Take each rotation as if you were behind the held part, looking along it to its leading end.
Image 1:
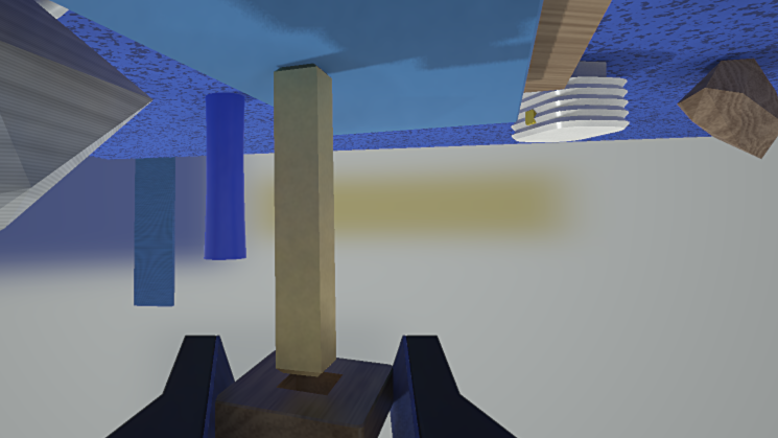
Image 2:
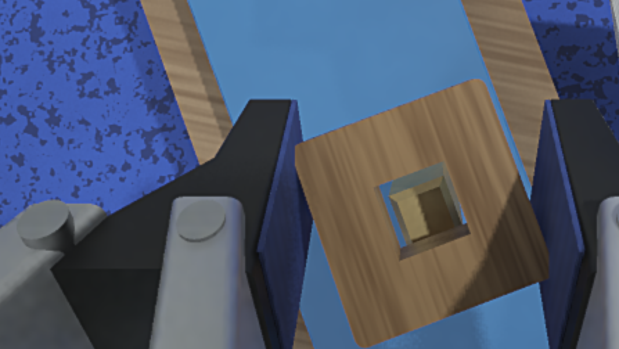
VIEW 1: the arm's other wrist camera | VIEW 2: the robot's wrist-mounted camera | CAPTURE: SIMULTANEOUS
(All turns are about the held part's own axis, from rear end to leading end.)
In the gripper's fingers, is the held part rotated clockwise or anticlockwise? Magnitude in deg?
anticlockwise, 20°
